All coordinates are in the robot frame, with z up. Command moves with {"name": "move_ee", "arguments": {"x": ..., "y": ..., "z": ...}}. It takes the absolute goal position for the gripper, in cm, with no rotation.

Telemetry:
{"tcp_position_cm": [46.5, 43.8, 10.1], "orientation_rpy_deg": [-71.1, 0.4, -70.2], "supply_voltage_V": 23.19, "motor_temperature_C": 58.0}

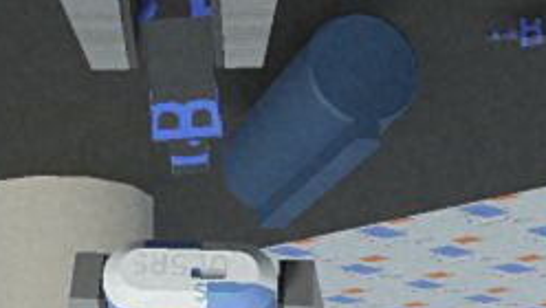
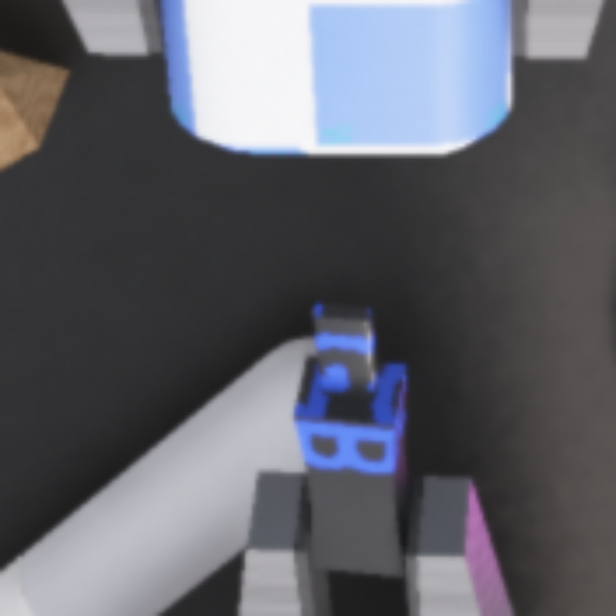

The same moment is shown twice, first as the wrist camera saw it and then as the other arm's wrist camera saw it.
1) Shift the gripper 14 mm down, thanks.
{"name": "move_ee", "arguments": {"x": 46.5, "y": 43.8, "z": 8.7}}
